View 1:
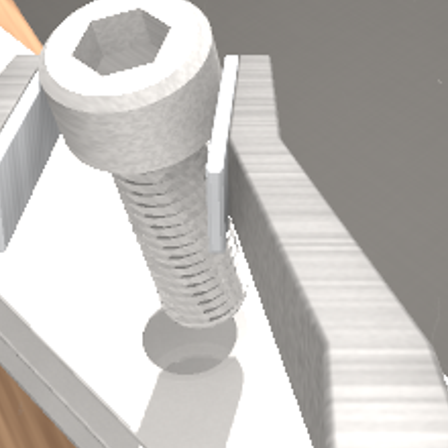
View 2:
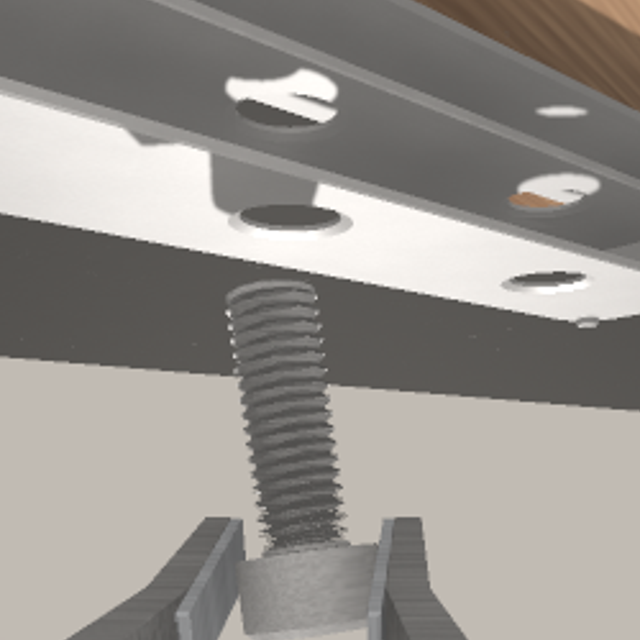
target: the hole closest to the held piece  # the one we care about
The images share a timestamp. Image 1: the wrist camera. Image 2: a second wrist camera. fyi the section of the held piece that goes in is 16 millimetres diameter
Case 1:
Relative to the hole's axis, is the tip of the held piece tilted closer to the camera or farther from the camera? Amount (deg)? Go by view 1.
2° farther
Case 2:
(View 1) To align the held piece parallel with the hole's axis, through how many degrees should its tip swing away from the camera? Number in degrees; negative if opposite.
-2
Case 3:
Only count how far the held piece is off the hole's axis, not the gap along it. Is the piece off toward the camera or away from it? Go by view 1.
toward
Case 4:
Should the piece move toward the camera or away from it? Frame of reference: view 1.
away
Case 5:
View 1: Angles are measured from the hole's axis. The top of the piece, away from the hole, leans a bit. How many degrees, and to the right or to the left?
7° to the left
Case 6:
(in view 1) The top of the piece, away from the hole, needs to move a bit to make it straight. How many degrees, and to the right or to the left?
7° to the right
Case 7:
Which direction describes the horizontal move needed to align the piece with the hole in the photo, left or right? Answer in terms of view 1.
Left
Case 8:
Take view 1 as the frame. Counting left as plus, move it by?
3.7 mm
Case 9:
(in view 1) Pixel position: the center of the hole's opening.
(189, 331)
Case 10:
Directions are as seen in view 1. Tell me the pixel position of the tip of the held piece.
(205, 292)
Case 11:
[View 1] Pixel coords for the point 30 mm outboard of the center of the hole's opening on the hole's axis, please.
(172, 219)
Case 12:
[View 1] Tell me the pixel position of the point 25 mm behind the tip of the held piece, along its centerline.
(174, 200)
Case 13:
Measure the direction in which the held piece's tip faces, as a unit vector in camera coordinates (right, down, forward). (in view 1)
[0.14, 0.70, 0.70]
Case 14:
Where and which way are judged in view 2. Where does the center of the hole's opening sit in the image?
(290, 223)
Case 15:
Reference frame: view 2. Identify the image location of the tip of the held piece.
(270, 292)
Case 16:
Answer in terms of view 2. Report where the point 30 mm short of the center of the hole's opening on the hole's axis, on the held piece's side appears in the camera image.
(297, 398)
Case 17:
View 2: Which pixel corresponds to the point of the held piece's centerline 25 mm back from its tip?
(290, 435)
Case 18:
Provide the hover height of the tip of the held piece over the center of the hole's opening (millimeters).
11.8
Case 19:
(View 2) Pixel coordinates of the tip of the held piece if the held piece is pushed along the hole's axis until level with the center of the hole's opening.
(267, 222)
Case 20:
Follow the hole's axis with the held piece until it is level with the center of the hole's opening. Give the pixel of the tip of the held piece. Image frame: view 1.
(210, 334)
